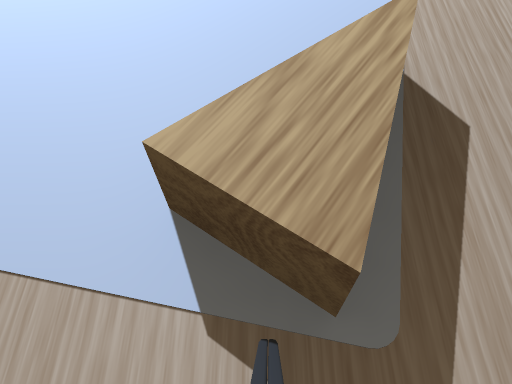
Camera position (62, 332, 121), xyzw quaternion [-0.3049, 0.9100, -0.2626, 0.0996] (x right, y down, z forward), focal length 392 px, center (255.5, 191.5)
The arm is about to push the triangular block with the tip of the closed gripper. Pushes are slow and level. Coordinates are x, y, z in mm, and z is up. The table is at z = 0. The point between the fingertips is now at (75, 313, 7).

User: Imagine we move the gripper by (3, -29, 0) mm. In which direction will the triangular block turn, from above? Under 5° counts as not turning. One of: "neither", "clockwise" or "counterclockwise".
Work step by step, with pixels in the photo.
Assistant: The push goes from (268, 344) to (316, 260).
In the photo, it goes mostly up.
The center of mass is at (311, 147). Projected to the push's height, it's at (307, 168).
The push's line passes right of the center of mass.
Pushing up, right of the center of mass, turns it counterclockwise.
Answer: counterclockwise
